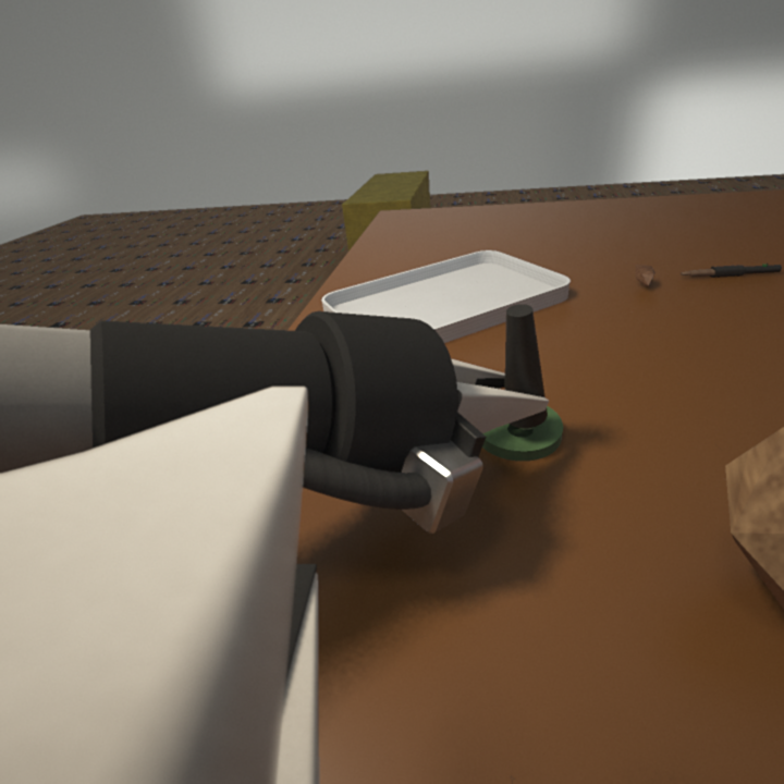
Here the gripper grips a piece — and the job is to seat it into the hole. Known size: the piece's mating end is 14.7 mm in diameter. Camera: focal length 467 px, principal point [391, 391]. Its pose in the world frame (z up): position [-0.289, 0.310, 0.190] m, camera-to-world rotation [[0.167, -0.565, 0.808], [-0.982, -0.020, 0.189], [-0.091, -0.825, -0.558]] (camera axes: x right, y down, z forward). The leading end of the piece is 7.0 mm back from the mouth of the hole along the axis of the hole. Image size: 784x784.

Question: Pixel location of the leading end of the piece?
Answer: [525, 421]
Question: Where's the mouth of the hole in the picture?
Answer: [520, 429]
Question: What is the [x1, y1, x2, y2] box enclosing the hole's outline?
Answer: [507, 421, 533, 437]
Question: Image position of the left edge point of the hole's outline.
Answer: [507, 428]
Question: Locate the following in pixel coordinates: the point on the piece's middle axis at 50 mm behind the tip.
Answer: [521, 350]
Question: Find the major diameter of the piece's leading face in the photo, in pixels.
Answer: 25 px
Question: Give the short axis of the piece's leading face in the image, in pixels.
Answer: 16 px
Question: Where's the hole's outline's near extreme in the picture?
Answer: [519, 437]
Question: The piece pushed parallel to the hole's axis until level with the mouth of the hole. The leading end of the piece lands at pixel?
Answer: [525, 430]
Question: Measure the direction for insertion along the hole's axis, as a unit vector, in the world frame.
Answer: [0.00, 0.00, -1.00]
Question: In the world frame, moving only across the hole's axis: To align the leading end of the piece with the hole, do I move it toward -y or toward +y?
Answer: +y
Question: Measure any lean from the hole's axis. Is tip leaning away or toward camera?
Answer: away
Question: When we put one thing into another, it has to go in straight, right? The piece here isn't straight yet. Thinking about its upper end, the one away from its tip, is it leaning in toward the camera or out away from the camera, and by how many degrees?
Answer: In toward the camera, 4 degrees.
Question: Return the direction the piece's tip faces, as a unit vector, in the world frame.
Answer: [0.06, -0.11, -0.99]
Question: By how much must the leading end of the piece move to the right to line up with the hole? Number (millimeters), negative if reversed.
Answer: -2.8
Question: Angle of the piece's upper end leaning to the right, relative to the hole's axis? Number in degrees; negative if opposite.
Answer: -6
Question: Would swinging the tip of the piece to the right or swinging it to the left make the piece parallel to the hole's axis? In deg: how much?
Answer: left, 6°
